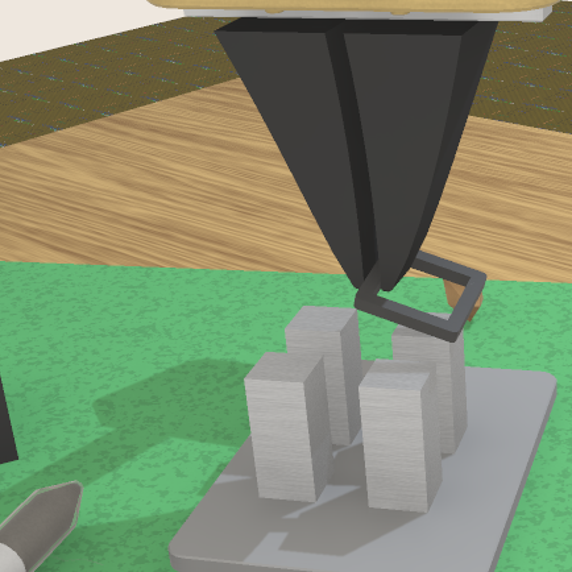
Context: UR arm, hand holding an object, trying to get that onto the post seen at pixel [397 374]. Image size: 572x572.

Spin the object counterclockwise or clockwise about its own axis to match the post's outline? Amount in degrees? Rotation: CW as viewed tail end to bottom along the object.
3° counterclockwise
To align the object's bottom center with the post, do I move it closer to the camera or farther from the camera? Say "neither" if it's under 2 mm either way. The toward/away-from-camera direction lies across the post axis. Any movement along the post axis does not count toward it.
Closer
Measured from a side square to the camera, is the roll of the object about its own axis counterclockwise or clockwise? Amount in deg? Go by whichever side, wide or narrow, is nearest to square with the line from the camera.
11° clockwise
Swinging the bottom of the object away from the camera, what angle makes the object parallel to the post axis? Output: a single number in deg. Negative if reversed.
-16
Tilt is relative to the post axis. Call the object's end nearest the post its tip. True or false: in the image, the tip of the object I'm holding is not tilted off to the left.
False
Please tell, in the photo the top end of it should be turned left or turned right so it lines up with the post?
left
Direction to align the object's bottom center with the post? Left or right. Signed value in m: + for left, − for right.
0.008
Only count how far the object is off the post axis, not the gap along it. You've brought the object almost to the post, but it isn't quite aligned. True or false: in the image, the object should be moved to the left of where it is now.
True
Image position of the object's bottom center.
(420, 296)
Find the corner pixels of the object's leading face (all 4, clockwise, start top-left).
(388, 251), (485, 284), (454, 344), (351, 308)
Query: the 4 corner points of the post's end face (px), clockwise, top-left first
(376, 358), (435, 362), (420, 390), (358, 386)
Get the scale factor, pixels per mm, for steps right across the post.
3.6
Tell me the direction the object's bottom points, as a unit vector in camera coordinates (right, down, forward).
[-0.18, 0.74, 0.65]
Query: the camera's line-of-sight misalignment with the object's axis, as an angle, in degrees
52
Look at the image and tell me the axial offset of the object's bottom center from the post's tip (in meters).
0.013
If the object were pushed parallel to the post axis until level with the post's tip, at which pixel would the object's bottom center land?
(422, 336)
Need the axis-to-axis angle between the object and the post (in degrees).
20
